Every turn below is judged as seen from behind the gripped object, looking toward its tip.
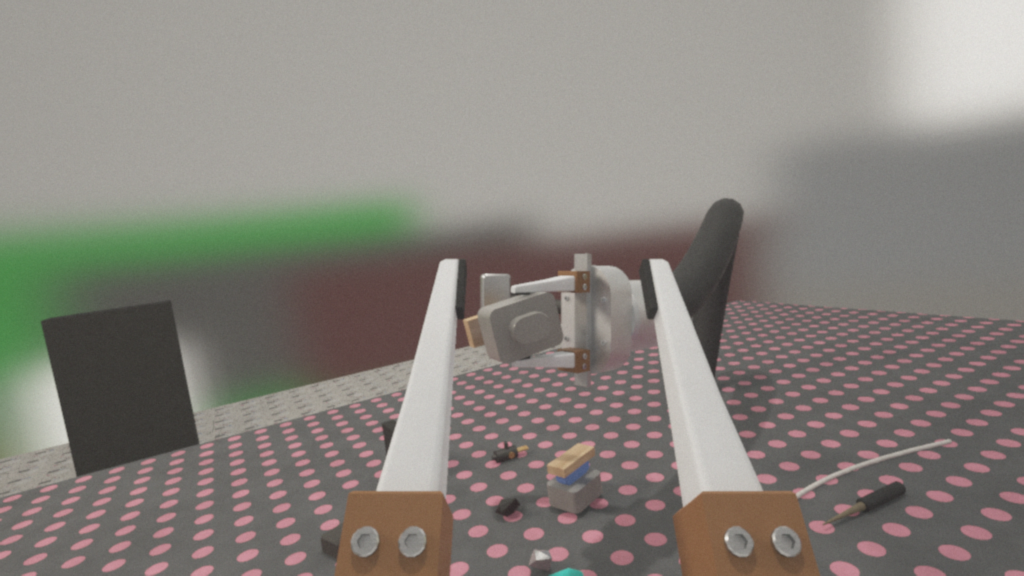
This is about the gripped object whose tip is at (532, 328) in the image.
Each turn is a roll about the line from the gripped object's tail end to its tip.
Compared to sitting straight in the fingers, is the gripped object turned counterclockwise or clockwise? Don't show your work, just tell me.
Clockwise
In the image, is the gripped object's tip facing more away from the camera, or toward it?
Toward
